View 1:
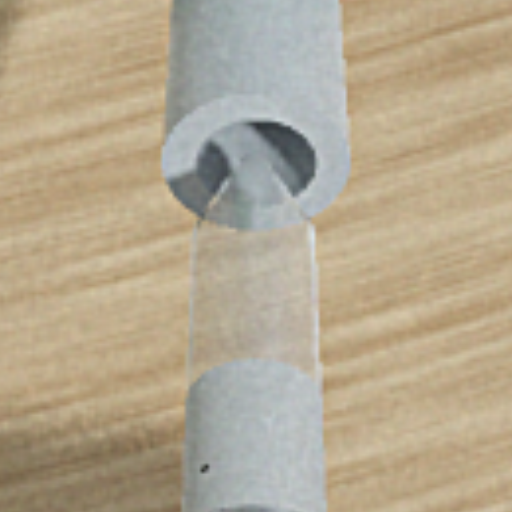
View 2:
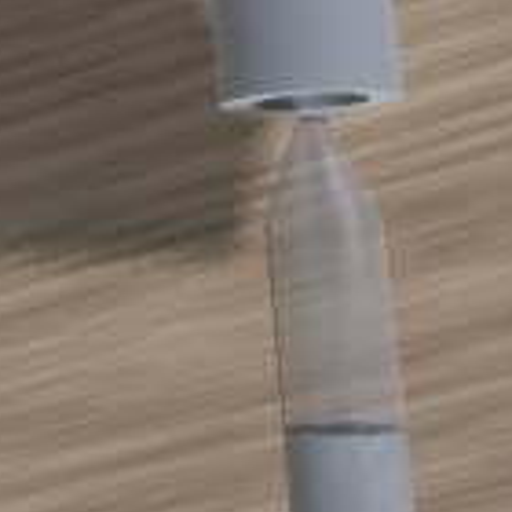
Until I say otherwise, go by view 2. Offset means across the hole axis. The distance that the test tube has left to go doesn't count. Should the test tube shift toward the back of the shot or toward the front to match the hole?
Toward the back
